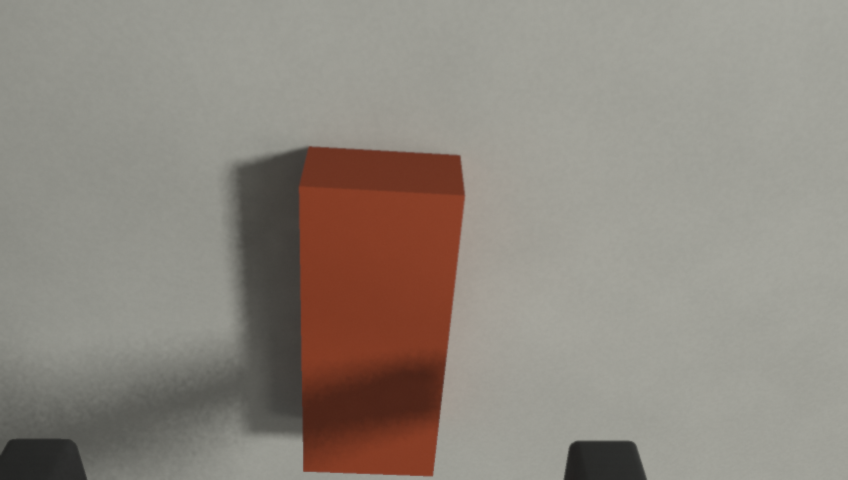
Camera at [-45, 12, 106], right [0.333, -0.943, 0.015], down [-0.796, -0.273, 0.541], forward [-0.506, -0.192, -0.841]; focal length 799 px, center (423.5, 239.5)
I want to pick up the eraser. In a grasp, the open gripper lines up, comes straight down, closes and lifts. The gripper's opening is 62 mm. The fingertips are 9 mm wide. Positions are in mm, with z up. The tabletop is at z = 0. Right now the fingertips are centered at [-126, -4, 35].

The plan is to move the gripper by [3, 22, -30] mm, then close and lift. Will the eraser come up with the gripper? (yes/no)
no

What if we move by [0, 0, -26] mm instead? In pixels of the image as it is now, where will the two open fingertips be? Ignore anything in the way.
[142, 341] and [537, 344]
